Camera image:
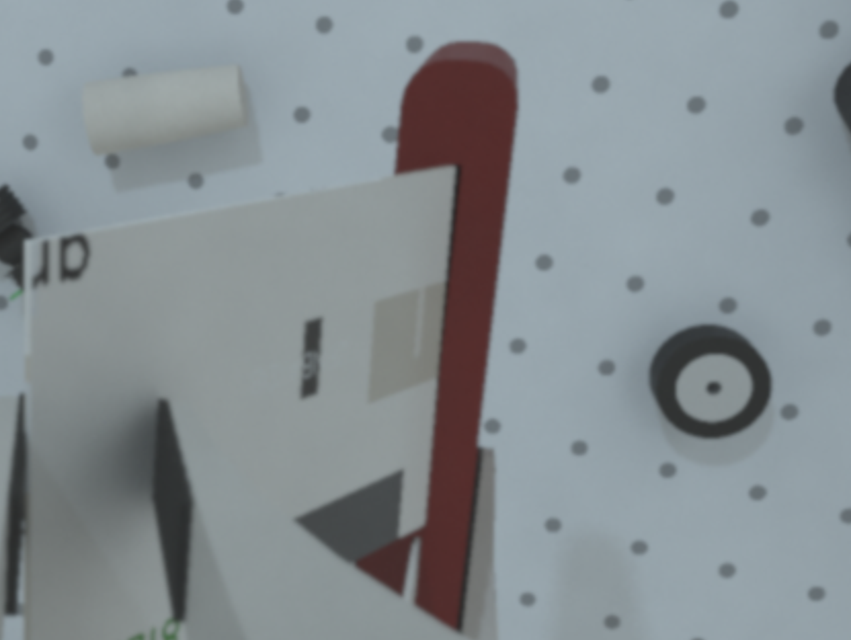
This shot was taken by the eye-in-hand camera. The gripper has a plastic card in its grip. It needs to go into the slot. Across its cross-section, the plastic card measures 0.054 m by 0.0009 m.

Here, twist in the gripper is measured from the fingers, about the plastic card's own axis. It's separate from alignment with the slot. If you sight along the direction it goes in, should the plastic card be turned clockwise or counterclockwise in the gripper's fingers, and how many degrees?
Clockwise, 2.3 degrees

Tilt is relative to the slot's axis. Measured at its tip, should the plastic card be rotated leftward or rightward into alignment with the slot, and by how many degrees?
Leftward, 26.1°

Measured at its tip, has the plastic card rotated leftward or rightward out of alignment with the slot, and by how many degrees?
Rightward, 26.1°
